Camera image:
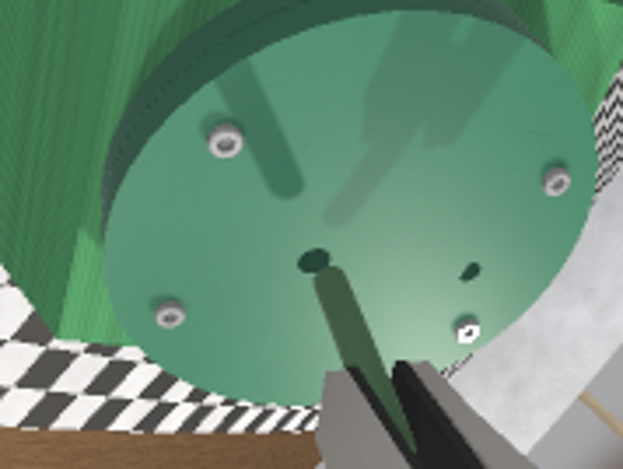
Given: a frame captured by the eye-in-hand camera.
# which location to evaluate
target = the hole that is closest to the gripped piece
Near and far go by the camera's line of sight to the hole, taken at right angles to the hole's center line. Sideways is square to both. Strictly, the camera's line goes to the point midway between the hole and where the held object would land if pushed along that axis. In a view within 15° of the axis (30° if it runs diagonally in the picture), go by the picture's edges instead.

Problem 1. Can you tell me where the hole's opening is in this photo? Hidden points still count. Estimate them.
(314, 261)

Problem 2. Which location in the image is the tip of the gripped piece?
(328, 277)

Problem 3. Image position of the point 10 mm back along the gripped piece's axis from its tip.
(349, 330)

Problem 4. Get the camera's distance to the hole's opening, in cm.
11.8 cm

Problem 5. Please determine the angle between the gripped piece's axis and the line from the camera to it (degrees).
47

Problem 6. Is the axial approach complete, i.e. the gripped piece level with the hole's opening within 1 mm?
No

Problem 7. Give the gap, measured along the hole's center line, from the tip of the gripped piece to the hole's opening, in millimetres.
6.5

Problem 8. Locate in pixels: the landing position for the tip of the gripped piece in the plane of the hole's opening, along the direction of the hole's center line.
(317, 244)

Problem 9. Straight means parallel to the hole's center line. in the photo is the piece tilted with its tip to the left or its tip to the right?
left

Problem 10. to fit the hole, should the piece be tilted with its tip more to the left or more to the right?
right

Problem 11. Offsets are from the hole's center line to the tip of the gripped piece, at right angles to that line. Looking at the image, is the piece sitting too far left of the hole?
No

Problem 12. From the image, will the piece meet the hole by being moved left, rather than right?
Yes

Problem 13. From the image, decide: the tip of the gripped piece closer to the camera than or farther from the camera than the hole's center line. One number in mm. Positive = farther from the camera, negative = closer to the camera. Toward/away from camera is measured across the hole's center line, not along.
-3.1

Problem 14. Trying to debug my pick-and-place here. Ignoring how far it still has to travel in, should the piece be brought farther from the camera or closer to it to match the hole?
Farther
